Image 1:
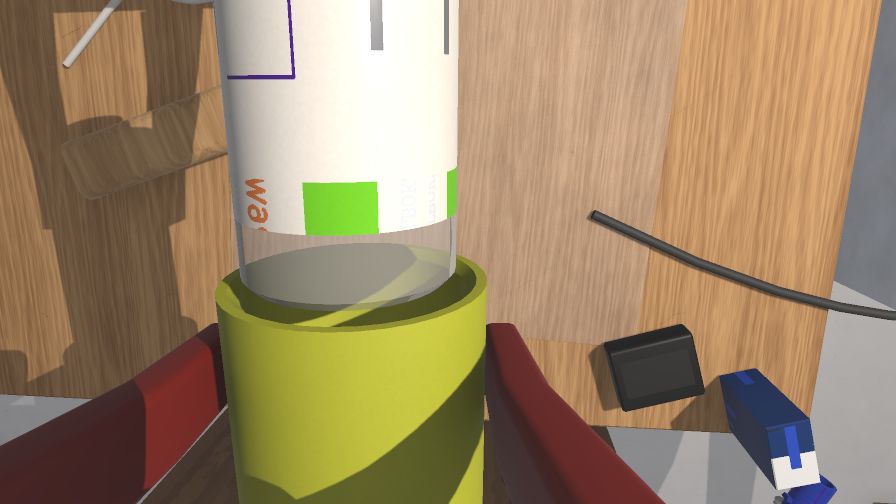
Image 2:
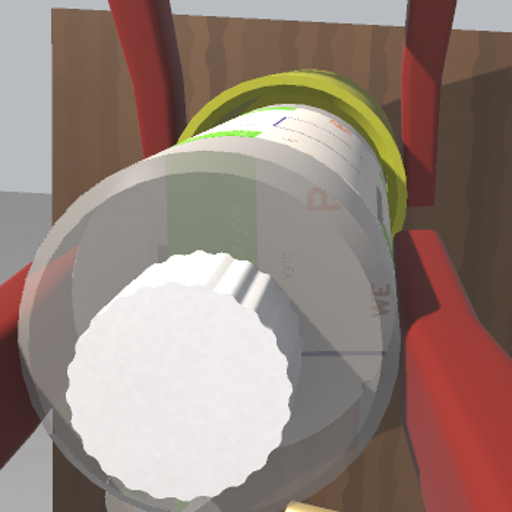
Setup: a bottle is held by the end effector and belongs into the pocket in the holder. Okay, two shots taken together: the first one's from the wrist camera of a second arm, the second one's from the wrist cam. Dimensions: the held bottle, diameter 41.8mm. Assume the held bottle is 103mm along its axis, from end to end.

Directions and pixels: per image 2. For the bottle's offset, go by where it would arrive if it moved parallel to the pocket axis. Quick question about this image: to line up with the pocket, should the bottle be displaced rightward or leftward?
It should be displaced leftward.

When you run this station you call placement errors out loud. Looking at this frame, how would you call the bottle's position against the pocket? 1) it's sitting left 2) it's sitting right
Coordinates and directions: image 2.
2

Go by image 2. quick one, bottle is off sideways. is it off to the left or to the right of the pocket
to the right

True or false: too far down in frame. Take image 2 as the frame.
True

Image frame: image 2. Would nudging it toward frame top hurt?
No

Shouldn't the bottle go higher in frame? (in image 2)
Yes
